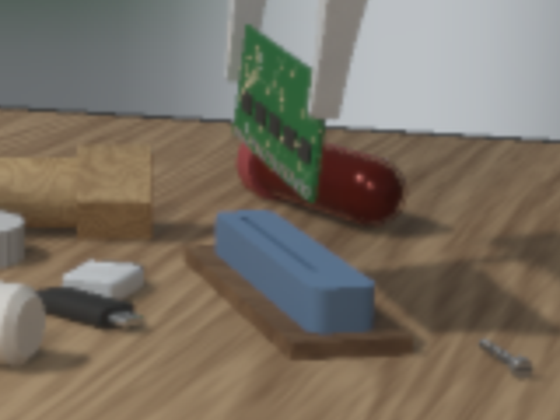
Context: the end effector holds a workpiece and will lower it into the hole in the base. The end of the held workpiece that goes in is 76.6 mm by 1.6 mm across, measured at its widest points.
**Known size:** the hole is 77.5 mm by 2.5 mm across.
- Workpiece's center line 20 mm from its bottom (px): [279, 100]
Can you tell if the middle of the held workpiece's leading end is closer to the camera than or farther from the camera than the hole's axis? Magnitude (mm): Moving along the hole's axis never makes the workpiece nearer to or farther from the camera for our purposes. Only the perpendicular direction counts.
Hard to tell from this view: somewhere between 17 mm closer and 4 mm farther. A closer look or another angle would help.
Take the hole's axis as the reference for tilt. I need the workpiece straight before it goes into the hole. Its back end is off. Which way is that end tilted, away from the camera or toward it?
Toward the camera.
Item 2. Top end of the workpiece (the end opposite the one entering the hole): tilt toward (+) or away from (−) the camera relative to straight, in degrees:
4°
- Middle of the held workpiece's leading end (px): [271, 166]
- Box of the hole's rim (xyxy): [240, 217, 318, 270]
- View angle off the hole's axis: 78°
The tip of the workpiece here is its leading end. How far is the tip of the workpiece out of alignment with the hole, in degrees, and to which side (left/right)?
6 degrees, left
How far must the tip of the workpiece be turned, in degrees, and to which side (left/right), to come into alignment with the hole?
6 degrees, right
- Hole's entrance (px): [277, 242]
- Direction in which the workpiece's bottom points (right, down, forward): [-0.10, 0.95, 0.28]
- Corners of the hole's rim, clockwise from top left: [240, 218], [247, 217], [318, 270], [309, 270]
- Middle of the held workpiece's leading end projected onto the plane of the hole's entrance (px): [269, 247]
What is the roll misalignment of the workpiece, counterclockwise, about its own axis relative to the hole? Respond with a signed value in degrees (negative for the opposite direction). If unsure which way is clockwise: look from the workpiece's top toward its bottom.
2
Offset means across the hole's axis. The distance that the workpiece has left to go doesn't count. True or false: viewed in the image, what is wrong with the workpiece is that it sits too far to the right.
False
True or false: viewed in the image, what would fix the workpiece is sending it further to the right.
True
